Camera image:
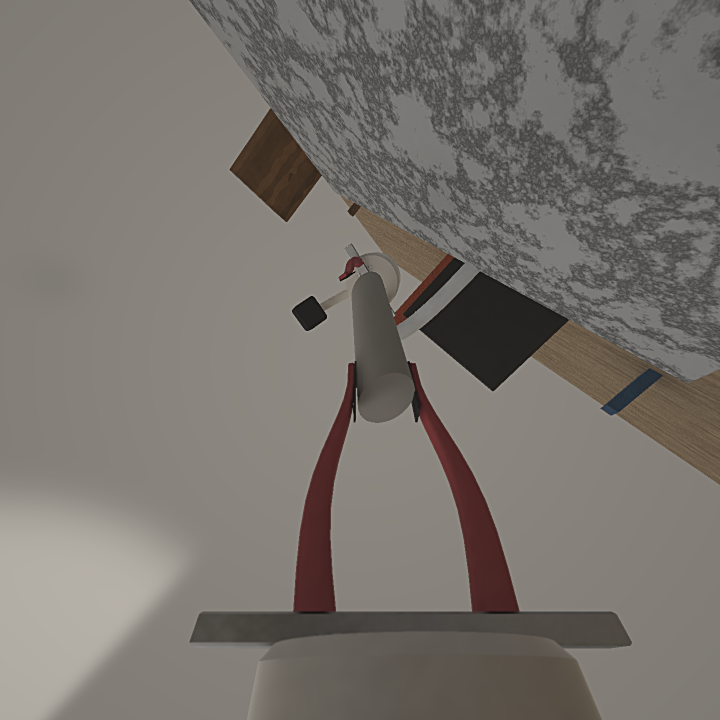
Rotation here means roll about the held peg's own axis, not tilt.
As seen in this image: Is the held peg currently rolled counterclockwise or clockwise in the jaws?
Clockwise

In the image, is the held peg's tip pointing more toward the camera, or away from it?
Away

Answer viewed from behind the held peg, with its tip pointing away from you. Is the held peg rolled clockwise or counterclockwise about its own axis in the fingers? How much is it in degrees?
Clockwise, 20°
